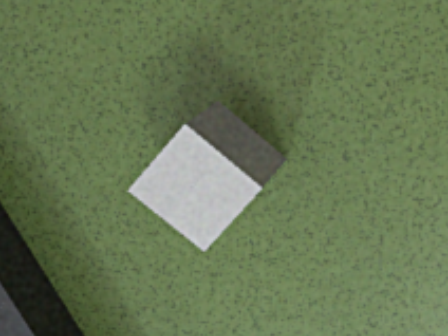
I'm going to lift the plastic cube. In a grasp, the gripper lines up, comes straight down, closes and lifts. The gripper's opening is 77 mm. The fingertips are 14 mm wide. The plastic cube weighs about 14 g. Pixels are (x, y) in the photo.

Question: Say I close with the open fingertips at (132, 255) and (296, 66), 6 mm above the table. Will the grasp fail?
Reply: No
